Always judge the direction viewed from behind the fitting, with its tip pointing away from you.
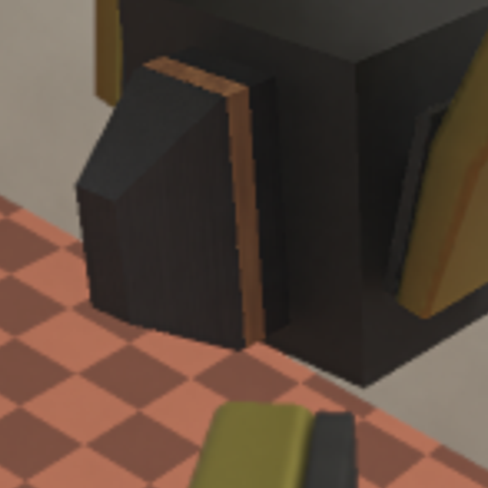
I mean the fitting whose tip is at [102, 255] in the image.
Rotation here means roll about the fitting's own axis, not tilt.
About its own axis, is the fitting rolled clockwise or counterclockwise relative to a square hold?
clockwise
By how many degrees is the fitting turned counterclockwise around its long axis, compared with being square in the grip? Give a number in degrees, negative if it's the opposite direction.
-14
